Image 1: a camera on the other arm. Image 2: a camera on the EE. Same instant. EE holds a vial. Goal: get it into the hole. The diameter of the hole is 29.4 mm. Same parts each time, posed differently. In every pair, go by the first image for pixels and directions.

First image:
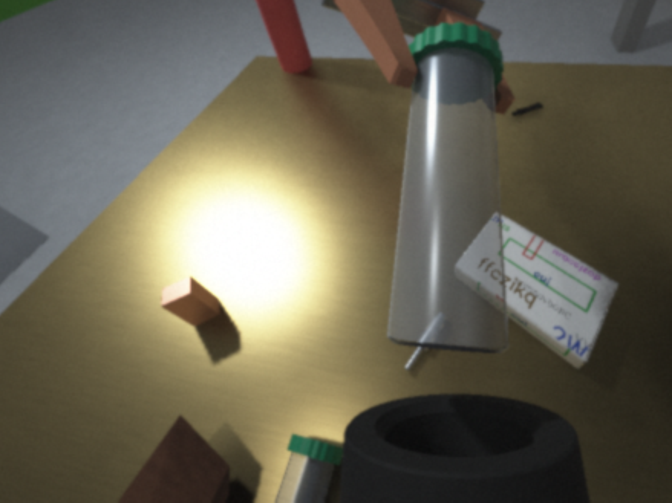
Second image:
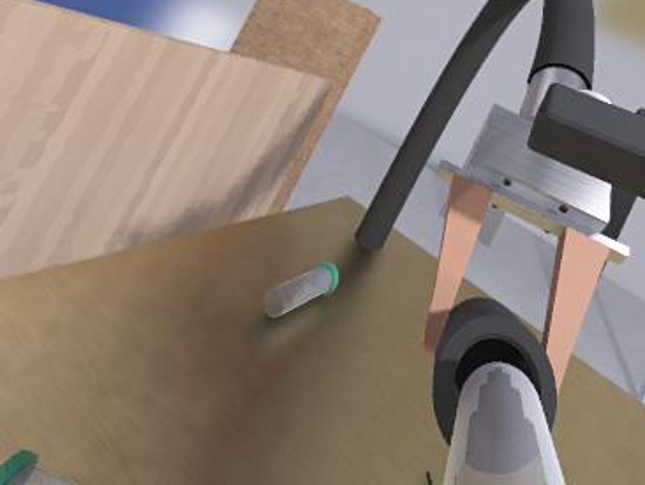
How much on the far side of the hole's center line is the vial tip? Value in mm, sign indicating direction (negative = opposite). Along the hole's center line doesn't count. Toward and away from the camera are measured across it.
2
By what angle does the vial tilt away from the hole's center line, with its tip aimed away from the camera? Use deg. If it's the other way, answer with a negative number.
-4
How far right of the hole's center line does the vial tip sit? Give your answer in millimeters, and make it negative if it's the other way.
-1

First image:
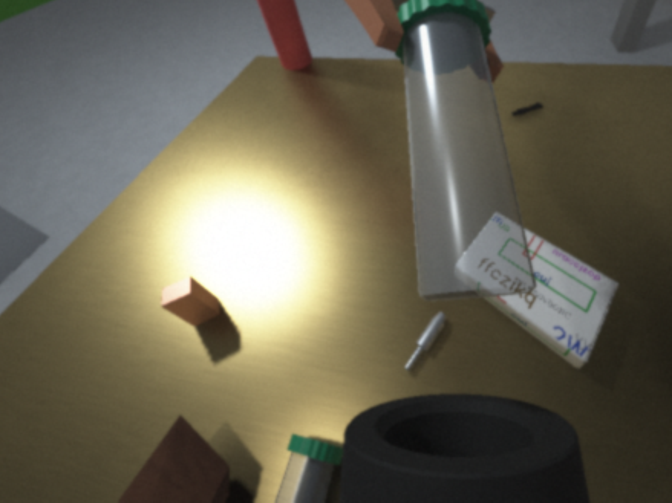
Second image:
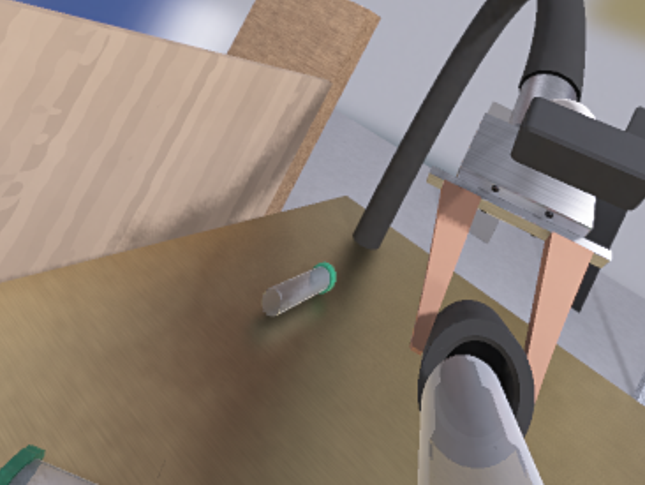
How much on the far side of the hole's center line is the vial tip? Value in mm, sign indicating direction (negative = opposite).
1
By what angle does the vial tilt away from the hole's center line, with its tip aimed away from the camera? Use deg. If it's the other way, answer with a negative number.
-1
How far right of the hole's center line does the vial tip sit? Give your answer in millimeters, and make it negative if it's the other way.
6

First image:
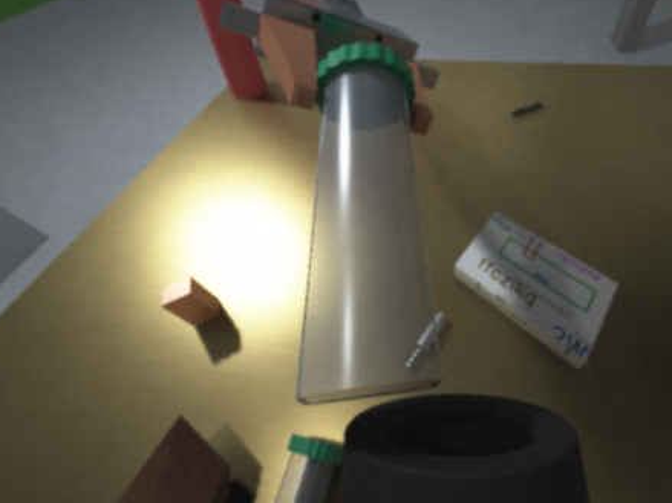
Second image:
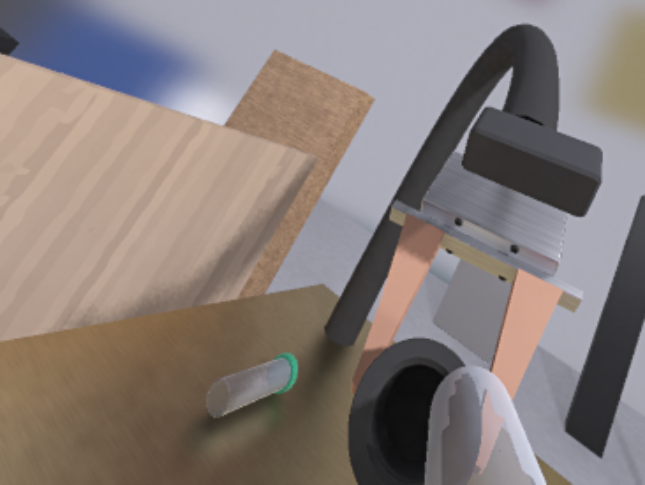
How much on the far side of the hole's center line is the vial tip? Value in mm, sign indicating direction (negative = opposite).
-9
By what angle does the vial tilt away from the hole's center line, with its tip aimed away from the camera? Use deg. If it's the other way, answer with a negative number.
-12
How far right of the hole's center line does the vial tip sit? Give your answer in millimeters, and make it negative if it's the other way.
-17
